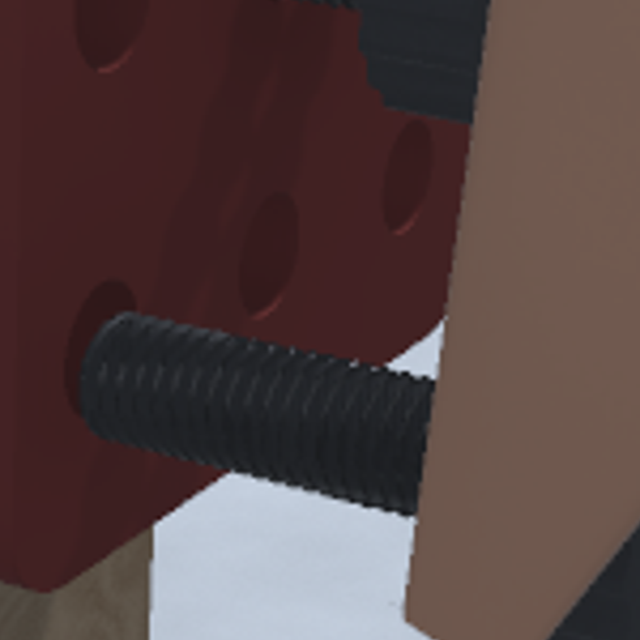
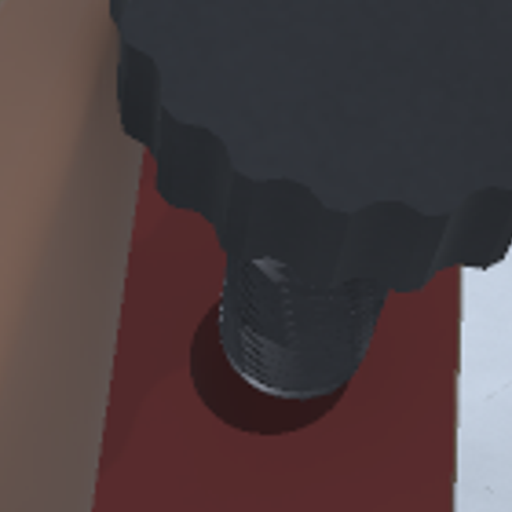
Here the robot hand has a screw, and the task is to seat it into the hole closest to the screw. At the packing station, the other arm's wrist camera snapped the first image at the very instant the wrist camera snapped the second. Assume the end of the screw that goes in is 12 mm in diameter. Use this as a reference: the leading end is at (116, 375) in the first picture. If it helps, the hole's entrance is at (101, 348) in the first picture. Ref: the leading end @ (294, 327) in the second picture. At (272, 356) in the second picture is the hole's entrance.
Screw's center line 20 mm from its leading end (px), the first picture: (301, 419)
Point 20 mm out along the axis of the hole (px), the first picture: (300, 396)
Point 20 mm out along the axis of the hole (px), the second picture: (255, 245)
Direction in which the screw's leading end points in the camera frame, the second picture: [-0.15, 0.44, 0.88]
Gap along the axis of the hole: 2.7 mm
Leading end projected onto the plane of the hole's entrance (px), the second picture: (296, 340)
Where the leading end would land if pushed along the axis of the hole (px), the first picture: (91, 368)
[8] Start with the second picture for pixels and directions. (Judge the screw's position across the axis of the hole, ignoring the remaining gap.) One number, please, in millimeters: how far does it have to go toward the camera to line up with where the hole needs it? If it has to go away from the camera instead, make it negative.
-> +1.0 mm
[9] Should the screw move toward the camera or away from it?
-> toward
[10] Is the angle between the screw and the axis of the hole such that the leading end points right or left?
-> Left
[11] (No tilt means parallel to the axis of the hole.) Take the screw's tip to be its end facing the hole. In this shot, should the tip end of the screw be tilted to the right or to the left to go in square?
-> It should be tilted to the right.
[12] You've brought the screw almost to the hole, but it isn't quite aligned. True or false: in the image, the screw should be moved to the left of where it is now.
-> True
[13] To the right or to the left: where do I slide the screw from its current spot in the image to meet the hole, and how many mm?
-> To the left, 2.0 mm
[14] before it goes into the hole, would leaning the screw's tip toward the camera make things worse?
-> no
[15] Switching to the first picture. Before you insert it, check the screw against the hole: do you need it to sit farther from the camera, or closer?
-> Farther
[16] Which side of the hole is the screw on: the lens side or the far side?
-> the lens side
